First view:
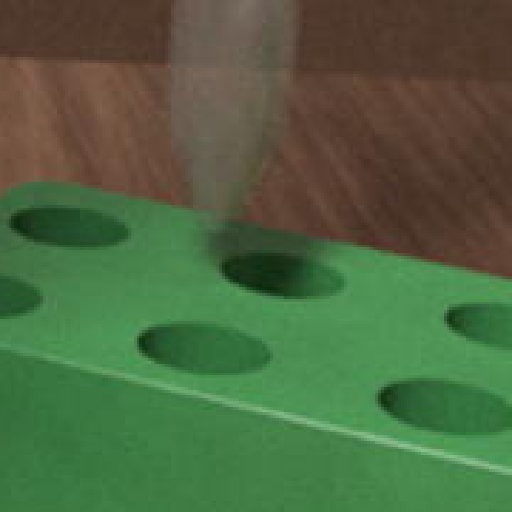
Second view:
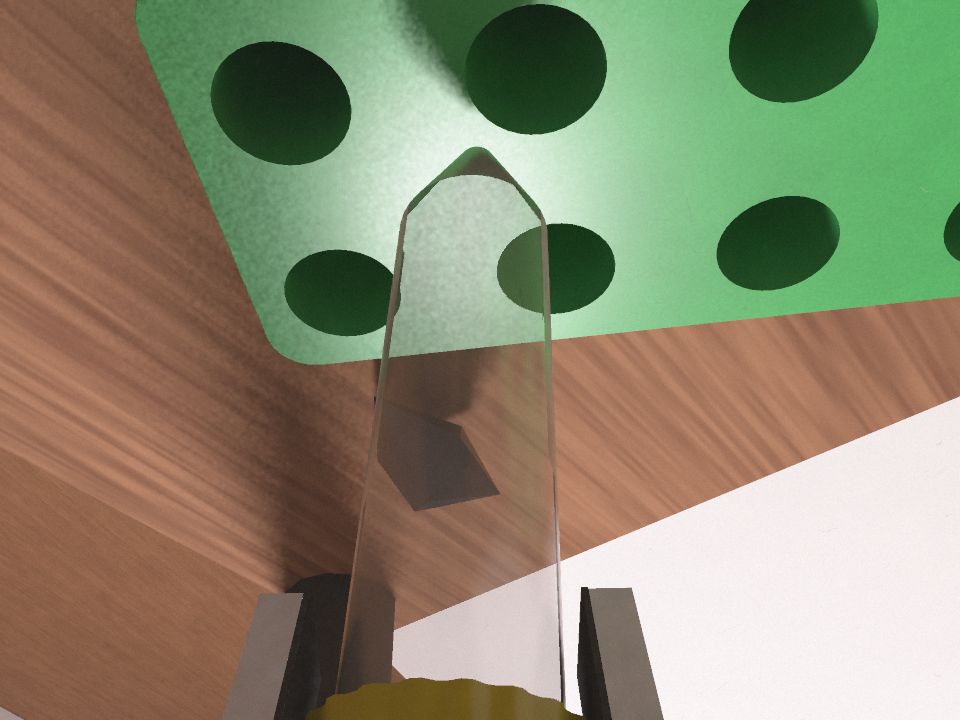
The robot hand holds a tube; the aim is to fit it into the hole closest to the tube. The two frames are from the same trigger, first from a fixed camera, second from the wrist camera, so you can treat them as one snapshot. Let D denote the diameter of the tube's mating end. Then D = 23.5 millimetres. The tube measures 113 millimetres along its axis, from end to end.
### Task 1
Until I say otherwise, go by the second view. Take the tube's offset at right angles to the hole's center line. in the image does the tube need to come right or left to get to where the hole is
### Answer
right
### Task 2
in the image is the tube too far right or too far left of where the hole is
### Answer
too far left
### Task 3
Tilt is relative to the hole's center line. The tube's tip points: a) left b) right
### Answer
b
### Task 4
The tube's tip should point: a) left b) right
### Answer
a
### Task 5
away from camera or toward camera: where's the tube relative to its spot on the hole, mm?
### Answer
away from camera, 10.4 mm
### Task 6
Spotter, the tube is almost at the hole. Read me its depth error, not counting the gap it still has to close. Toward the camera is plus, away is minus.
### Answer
-10.4 mm
